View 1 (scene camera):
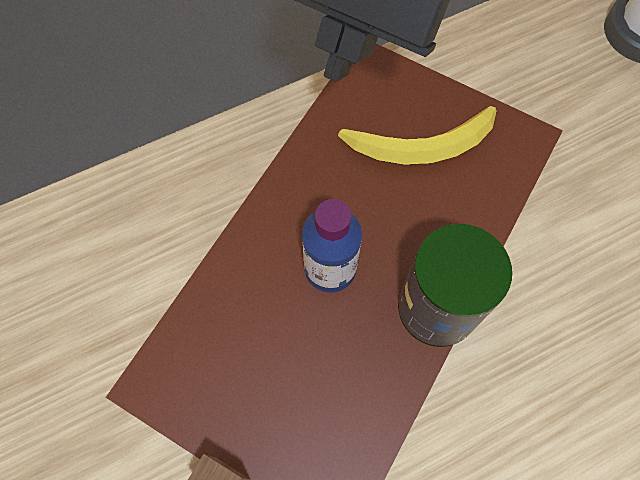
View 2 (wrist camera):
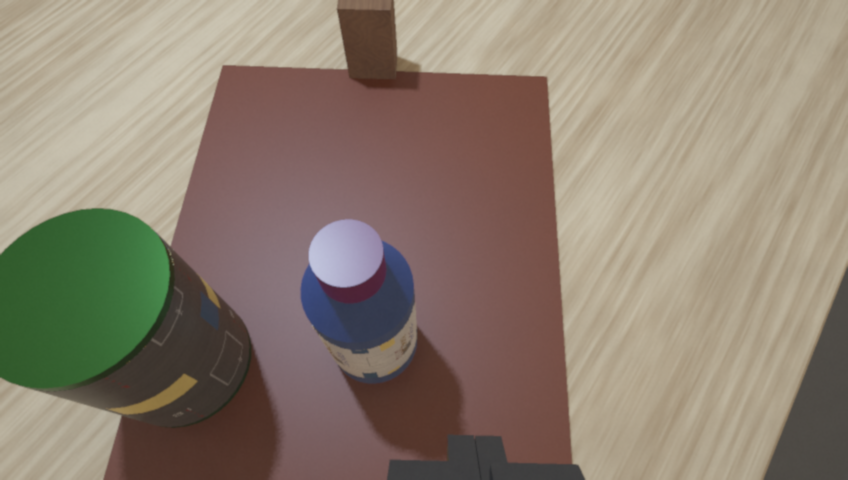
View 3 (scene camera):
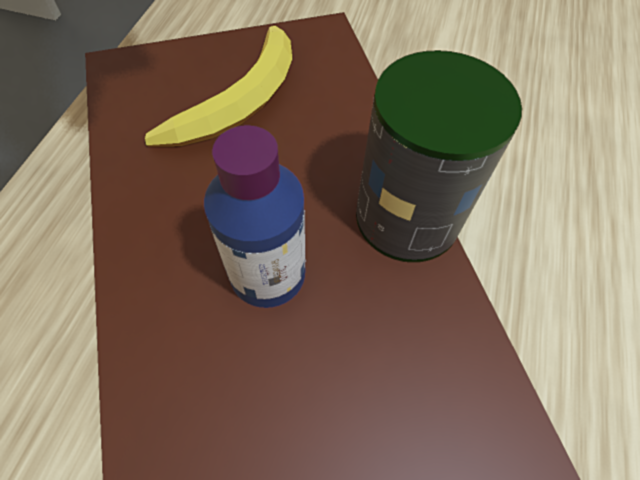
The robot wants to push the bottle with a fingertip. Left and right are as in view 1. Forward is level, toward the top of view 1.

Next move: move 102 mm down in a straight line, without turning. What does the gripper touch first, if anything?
Nothing
